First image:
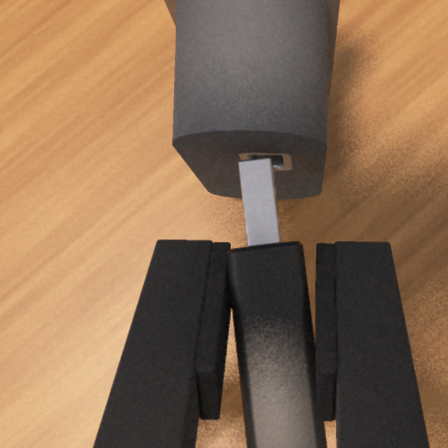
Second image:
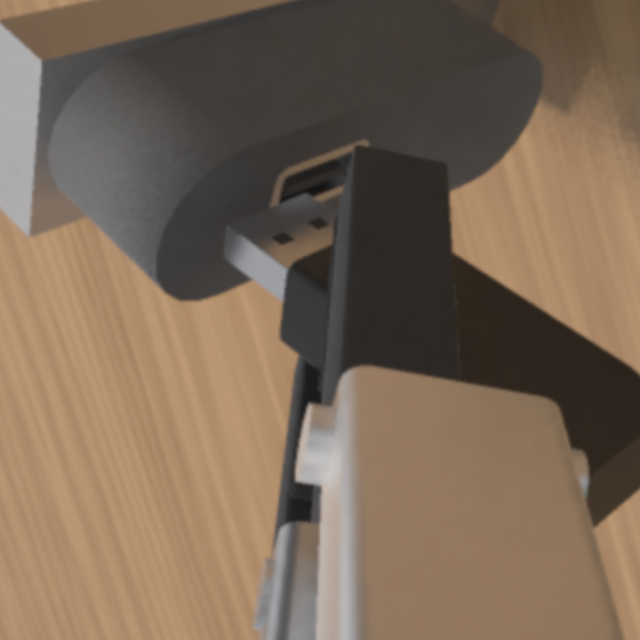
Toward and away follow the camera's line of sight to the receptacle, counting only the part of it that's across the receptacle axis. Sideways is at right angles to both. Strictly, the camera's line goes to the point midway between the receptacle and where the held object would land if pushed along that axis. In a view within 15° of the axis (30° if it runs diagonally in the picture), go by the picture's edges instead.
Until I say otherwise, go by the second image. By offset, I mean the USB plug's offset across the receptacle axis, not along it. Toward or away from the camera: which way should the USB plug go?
Away from the camera
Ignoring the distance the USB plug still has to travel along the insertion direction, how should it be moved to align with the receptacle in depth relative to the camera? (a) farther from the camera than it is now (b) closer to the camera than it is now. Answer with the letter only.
a
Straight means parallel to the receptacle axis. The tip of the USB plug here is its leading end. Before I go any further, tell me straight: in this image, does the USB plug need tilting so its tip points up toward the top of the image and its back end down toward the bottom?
Yes
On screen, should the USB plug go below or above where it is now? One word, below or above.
above
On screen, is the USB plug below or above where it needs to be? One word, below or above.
below
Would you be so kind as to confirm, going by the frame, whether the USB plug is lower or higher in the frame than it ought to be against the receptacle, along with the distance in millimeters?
Lower, 8.1 mm
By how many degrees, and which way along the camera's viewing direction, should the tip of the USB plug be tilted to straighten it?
5° toward the camera
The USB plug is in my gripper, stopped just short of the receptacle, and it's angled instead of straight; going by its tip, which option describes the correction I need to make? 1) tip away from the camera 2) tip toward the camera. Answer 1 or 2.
2
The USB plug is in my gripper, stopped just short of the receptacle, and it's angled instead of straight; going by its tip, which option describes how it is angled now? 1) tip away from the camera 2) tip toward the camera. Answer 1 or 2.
1
